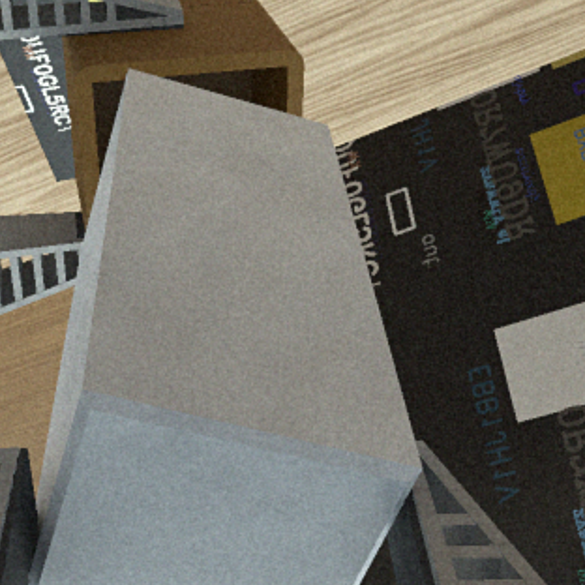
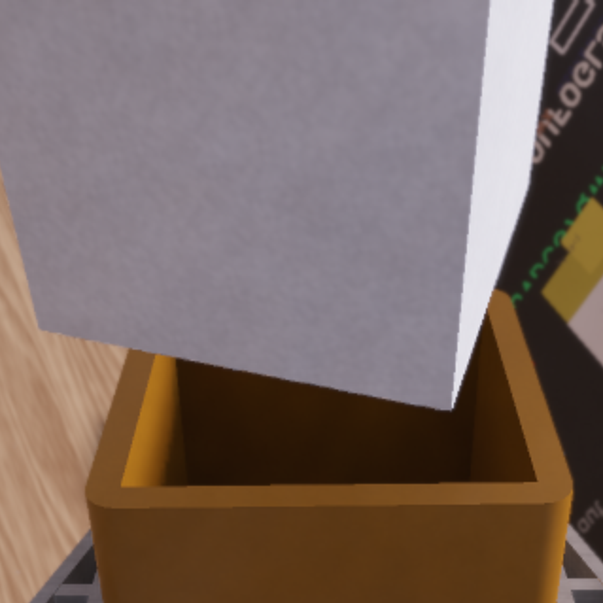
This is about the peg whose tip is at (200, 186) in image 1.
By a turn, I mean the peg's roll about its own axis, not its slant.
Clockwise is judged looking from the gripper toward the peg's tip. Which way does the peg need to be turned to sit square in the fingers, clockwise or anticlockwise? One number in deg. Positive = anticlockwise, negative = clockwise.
17.7
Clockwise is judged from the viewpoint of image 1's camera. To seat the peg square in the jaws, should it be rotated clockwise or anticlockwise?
anticlockwise
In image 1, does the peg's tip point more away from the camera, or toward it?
away
